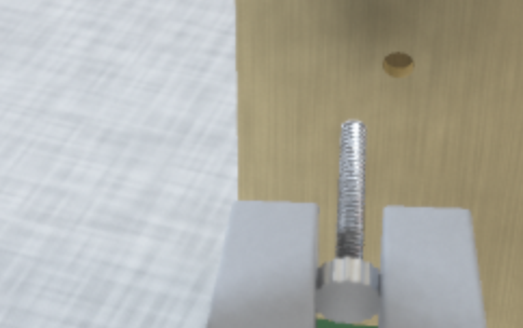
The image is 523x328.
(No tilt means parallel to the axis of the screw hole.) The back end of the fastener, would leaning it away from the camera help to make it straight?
No

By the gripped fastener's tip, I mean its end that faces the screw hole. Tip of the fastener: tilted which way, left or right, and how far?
3° to the left

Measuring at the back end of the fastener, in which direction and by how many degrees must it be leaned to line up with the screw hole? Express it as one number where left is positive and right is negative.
+3°

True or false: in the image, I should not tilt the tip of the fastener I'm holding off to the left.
True

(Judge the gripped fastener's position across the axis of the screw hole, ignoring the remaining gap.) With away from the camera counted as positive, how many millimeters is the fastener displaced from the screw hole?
3 mm

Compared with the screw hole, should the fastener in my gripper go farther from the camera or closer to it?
It should go closer to the camera.

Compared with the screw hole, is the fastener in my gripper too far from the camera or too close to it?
It's too far from the camera.

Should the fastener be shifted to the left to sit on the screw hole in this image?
No

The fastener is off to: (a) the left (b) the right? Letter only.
a

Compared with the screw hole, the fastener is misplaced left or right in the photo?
Left
